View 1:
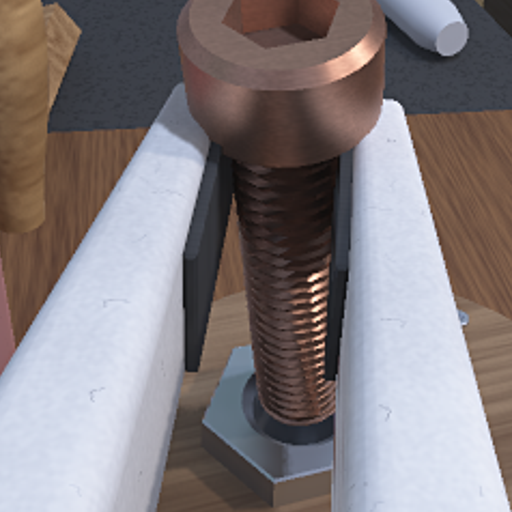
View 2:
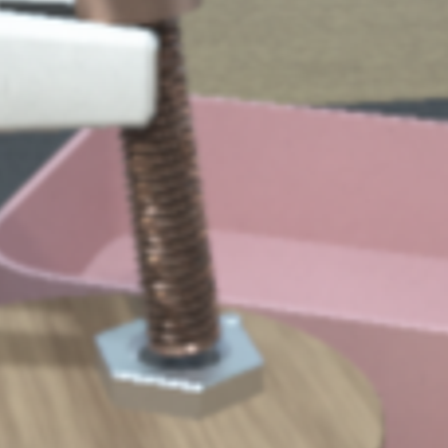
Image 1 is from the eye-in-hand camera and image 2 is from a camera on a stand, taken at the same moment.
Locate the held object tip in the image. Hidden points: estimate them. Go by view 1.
x=301, y=388
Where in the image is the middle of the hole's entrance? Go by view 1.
x=300, y=399
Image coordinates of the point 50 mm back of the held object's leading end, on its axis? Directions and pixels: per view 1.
x=291, y=197
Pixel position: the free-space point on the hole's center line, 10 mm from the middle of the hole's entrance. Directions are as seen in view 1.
x=303, y=360
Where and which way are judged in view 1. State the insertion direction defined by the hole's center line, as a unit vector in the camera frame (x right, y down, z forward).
[-0.11, 0.81, 0.57]
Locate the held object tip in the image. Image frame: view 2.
x=185, y=341
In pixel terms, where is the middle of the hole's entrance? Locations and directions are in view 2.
x=179, y=347
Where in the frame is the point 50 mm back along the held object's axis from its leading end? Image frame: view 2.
x=152, y=102
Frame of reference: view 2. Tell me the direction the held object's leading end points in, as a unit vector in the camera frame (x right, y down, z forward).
[0.13, 0.98, 0.16]
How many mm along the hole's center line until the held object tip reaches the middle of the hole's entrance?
1.4 mm
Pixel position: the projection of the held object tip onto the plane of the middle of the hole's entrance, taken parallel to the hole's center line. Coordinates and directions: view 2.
x=185, y=348
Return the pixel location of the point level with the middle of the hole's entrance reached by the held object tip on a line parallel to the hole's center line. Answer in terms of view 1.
x=300, y=393
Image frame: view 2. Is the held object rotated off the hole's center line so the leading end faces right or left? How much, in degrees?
right, 9°
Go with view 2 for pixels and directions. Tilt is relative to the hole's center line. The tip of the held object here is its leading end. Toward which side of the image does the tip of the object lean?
Right
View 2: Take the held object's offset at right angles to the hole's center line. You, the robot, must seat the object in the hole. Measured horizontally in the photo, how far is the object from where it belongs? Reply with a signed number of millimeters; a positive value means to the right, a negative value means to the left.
+1.2 mm
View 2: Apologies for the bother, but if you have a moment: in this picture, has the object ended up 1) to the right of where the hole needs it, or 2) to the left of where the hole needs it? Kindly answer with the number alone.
1
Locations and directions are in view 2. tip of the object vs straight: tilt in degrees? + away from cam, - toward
-5°
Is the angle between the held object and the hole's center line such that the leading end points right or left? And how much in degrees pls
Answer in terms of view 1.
right, 4°
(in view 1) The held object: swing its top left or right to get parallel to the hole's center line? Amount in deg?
right, 4°
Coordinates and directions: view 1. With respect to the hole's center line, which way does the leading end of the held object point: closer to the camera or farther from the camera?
farther
